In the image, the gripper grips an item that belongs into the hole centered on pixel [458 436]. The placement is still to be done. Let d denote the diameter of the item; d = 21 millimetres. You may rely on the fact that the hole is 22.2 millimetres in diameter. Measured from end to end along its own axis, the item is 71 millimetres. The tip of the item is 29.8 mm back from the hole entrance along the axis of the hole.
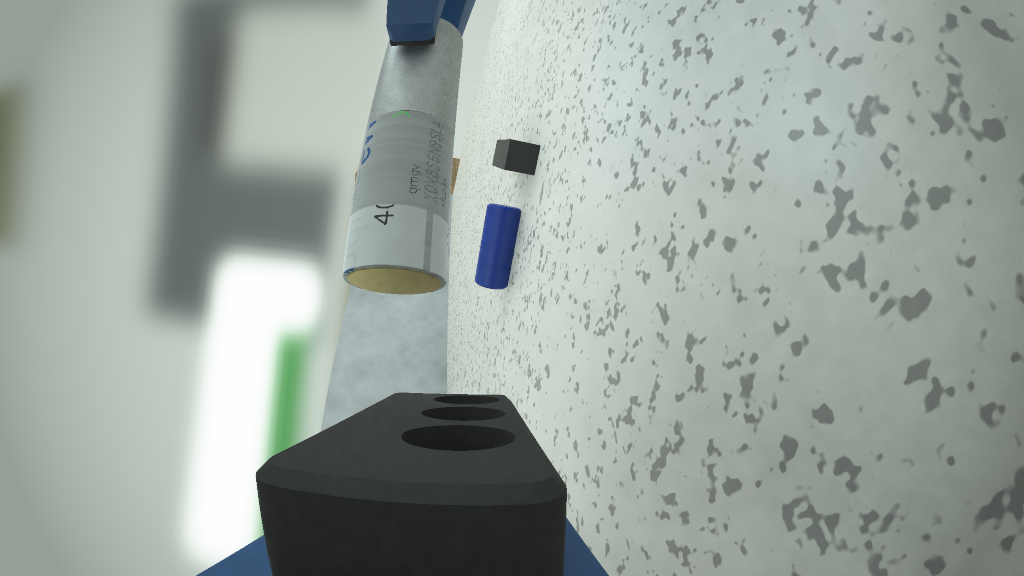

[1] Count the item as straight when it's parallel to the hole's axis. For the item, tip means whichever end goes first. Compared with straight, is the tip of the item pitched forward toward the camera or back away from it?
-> The tip is pitched forward toward the camera.
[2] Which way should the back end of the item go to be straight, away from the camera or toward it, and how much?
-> Toward the camera, 6 degrees.
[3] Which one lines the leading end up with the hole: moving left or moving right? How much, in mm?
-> 12.9 mm right
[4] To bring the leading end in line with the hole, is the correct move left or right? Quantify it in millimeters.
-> 12.9 mm right
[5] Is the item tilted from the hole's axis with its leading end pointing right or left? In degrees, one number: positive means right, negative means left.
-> -1
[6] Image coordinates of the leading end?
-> [393, 282]
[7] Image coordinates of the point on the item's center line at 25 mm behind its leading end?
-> [404, 173]
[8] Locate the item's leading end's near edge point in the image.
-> [389, 266]
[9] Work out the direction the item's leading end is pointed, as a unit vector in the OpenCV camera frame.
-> [0.01, 0.97, -0.26]
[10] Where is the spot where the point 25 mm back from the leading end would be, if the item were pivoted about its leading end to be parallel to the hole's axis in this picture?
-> [403, 168]
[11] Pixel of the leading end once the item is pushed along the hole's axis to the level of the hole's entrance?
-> [392, 433]
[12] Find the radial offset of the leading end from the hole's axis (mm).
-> 13.1
